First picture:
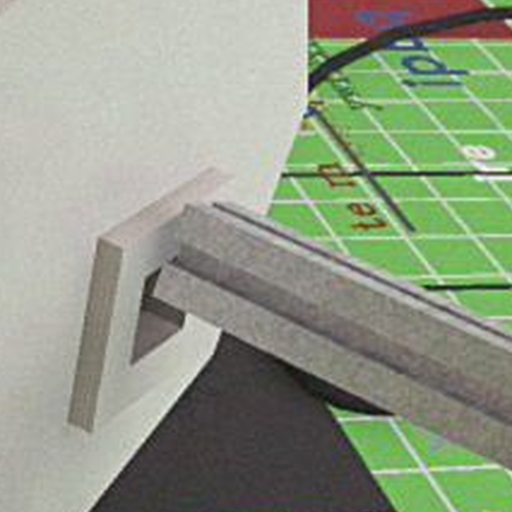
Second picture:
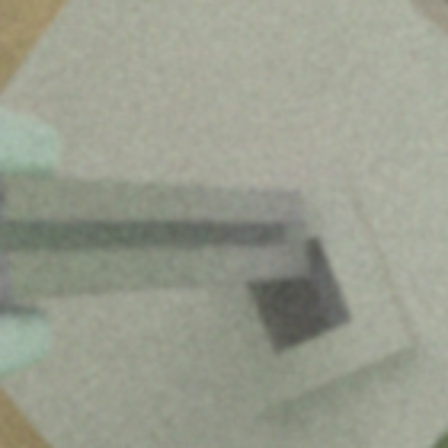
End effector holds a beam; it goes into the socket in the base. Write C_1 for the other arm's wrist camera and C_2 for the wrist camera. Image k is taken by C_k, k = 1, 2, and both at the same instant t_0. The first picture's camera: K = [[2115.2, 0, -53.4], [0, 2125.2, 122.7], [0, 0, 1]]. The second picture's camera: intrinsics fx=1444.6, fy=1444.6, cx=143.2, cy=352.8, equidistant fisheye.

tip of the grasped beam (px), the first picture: (190, 247)
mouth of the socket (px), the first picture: (164, 303)
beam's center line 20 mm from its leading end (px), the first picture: (365, 329)
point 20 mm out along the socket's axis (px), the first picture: (335, 384)
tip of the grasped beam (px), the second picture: (268, 237)
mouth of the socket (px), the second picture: (296, 295)
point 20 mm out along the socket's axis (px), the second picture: (221, 301)
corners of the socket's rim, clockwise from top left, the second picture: (242, 272), (317, 235), (352, 320), (275, 355)
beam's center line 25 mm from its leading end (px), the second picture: (165, 239)
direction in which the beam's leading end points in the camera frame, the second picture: [0.50, -0.08, 0.86]
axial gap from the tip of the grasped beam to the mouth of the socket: 1.6 mm
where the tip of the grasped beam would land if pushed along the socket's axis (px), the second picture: (274, 237)
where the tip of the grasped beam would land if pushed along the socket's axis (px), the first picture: (177, 240)
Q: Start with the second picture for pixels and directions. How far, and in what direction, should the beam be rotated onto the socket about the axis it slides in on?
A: 18.8 degrees counterclockwise
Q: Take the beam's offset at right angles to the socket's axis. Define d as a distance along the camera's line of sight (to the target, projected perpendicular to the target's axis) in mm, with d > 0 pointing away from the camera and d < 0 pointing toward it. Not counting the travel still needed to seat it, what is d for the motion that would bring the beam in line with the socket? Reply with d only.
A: -2.7
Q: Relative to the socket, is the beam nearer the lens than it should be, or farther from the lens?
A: Farther
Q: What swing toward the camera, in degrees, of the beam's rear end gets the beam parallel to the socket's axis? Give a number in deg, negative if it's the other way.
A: 0.3
